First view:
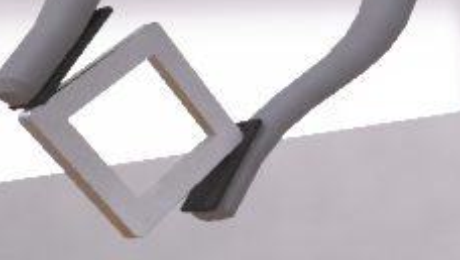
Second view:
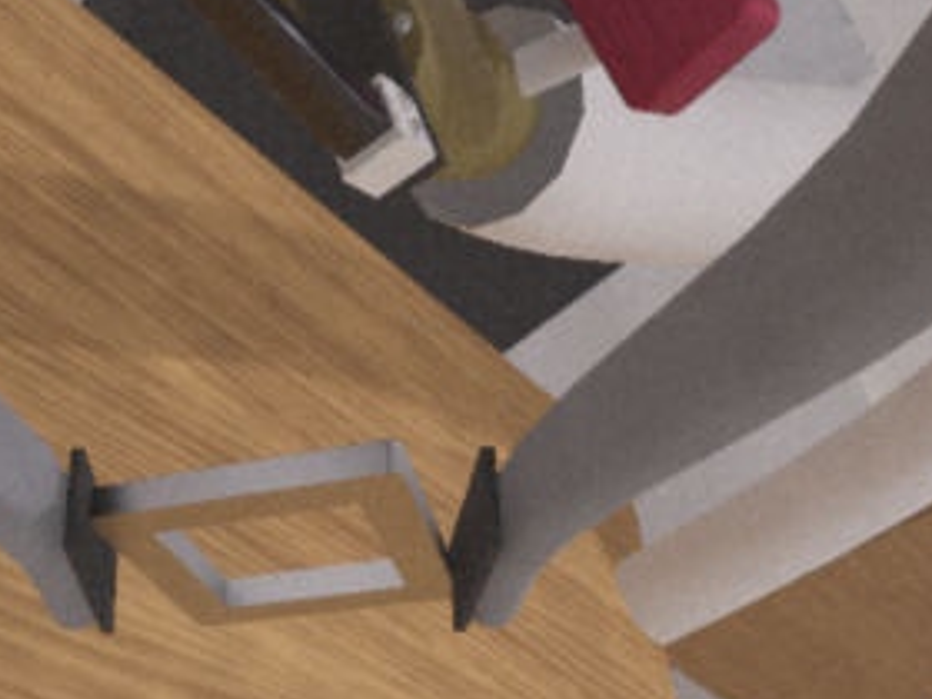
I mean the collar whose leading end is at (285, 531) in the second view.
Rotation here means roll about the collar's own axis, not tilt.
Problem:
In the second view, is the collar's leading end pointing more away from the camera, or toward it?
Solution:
away

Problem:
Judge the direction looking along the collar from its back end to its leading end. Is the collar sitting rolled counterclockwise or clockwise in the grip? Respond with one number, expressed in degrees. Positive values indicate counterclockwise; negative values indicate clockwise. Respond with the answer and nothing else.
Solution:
17.4

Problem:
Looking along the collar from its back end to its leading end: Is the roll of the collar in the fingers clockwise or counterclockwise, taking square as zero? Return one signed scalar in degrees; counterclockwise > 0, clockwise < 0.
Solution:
17.4

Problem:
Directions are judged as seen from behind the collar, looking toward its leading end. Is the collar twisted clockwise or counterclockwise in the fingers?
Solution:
counterclockwise
